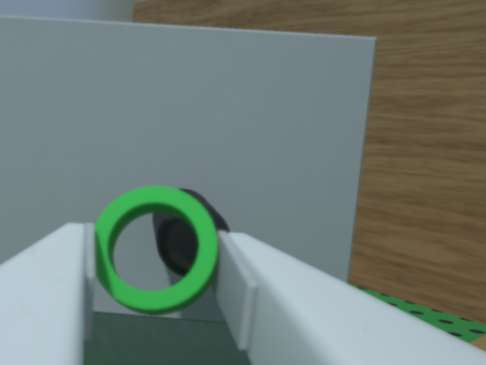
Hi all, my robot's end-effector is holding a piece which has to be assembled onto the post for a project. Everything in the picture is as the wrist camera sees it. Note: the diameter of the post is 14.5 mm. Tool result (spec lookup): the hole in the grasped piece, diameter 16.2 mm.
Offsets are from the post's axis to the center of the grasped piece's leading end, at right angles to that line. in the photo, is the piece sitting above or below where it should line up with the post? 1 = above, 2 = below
2
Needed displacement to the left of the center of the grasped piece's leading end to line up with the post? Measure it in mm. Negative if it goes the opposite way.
-7.4
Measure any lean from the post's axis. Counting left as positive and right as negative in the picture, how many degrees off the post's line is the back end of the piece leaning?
10.0°
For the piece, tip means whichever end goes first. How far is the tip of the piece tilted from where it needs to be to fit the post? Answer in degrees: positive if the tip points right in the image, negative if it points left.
+10.0°
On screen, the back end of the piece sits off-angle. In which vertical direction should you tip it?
Down
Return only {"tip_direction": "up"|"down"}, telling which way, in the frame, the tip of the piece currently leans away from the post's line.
{"tip_direction": "down"}
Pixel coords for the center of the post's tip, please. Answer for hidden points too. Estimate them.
[194, 243]
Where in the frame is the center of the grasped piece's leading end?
[156, 254]
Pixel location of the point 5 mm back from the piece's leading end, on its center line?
[152, 246]
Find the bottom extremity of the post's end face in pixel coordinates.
[194, 270]
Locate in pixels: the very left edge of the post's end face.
[167, 243]
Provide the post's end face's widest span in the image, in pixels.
55 px
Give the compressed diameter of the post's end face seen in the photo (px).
54 px
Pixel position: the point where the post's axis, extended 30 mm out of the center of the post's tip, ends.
[211, 276]
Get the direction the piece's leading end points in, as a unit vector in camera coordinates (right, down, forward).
[0.23, 0.32, 0.92]
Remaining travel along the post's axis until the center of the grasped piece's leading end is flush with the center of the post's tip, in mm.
Can't tell exactly from nearly end-on: probably 0 to 9 mm. A look from the side would settle it.
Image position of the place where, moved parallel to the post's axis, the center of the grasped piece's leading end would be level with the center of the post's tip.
[155, 248]
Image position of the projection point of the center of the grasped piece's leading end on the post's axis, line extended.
[197, 249]
